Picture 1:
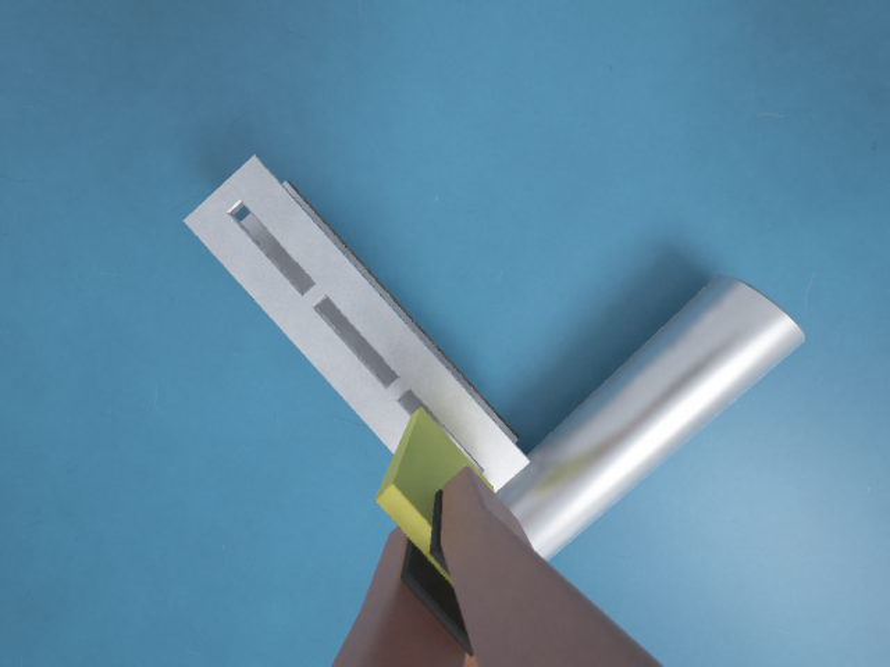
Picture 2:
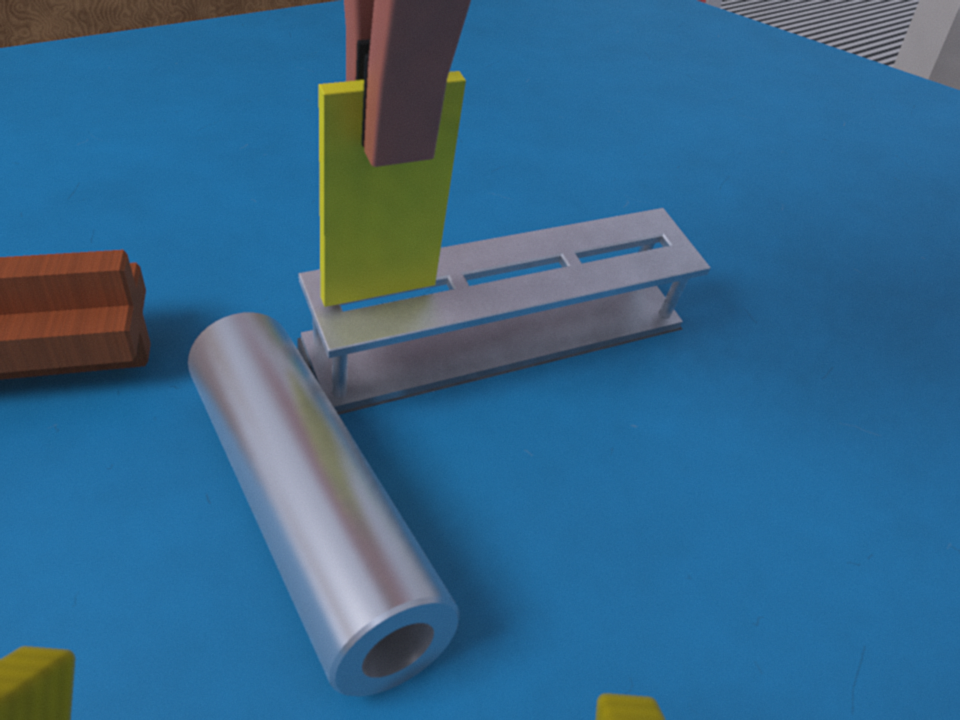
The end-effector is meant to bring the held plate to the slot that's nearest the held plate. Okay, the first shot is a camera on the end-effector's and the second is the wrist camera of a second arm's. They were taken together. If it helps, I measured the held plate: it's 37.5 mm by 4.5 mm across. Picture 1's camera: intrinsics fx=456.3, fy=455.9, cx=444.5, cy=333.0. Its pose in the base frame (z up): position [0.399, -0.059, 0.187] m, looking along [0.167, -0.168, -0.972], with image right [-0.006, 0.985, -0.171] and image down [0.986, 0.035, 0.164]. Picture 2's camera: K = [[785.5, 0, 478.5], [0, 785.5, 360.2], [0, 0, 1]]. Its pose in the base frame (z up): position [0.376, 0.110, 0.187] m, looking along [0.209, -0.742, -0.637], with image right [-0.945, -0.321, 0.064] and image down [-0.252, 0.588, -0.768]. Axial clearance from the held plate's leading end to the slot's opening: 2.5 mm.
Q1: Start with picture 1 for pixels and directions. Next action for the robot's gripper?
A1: Shift the held plate 4 mm left and 5 mm up in the image. Then slide it straight in.
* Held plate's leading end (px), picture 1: x=452, y=450
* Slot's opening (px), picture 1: x=440, y=435
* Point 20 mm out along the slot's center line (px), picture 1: x=438, y=451
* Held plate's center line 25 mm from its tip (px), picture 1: x=452, y=474
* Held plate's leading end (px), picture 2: x=379, y=291
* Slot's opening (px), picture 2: x=397, y=292
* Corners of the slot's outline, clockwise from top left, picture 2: x=338, y=297, x=448, y=276, x=454, y=287, x=343, y=310
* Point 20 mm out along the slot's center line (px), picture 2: x=401, y=248
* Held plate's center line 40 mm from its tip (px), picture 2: x=386, y=194
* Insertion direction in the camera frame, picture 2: [-0.15, 0.62, 0.77]
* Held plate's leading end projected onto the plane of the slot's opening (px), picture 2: x=378, y=296
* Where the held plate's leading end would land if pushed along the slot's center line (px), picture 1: x=452, y=448
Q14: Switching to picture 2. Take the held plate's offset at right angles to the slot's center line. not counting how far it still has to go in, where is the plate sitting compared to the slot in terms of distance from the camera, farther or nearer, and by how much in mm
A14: nearer, 2 mm
